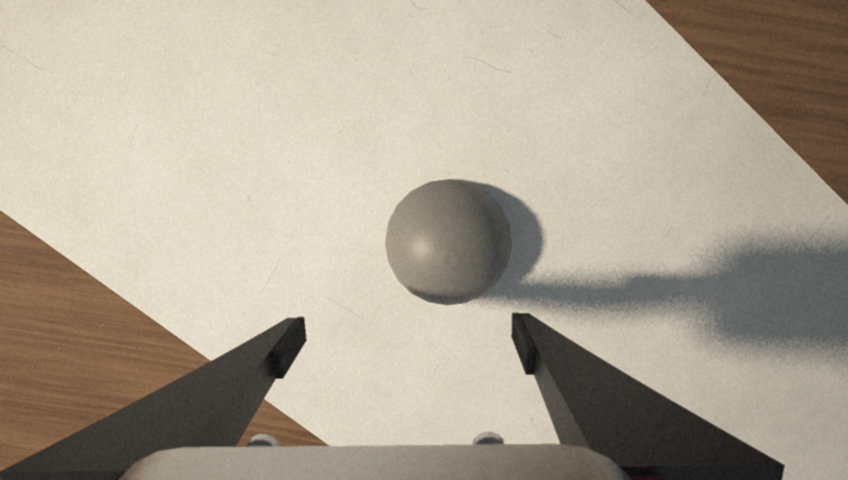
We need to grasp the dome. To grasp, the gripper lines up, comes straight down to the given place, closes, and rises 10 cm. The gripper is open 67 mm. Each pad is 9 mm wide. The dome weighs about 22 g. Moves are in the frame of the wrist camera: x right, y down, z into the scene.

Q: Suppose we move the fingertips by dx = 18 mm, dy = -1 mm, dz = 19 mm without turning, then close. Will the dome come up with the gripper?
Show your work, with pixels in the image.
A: Open fingertips: (367, 314) and (549, 310)
Their height above the table: 26 mm
Way in: clear.
Between the pads: nothing. They close 6 mm short of it.
Answer: No
